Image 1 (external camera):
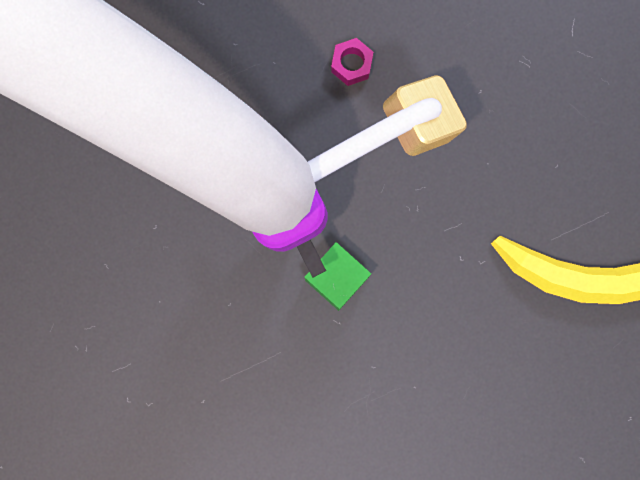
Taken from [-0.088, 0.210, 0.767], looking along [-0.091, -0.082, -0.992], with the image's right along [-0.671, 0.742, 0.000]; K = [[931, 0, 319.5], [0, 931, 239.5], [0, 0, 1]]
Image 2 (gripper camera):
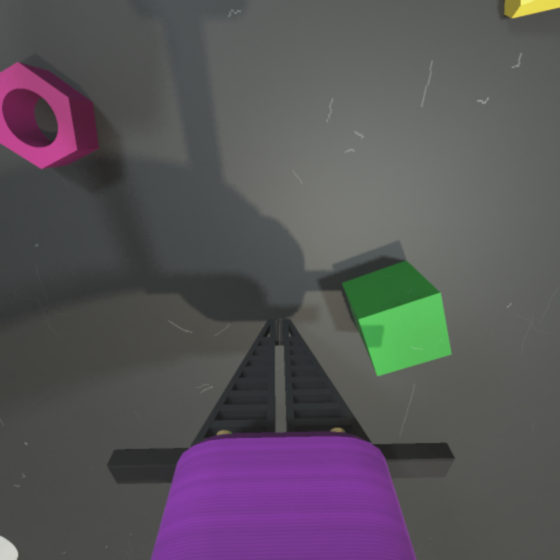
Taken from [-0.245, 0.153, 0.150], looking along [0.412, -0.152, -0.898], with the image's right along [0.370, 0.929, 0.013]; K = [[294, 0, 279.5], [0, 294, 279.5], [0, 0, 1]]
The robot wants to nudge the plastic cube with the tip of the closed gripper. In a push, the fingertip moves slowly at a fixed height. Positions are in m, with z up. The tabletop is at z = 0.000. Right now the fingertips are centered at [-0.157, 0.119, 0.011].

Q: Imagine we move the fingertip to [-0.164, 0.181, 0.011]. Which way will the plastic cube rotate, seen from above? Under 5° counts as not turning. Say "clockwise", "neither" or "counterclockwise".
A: clockwise

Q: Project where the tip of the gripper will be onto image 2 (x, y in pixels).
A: [383, 274]

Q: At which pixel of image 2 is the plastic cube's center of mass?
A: [392, 316]

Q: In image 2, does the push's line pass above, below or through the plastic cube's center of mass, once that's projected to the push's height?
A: Above it

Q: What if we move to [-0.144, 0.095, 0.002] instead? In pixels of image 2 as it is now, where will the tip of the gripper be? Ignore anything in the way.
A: [249, 342]
